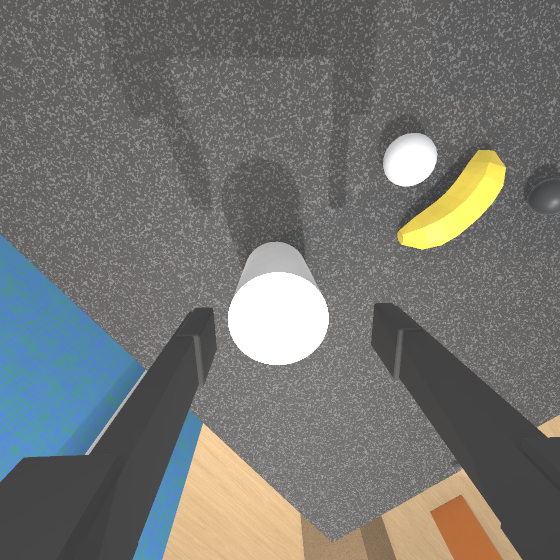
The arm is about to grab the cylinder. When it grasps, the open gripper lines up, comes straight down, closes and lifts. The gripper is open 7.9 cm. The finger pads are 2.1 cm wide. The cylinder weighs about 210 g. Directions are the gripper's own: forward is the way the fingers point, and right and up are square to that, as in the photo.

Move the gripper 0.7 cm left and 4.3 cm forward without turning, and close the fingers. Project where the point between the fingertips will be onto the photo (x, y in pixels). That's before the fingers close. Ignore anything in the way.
(278, 298)

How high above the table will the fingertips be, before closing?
6.7 cm

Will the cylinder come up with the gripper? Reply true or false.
true
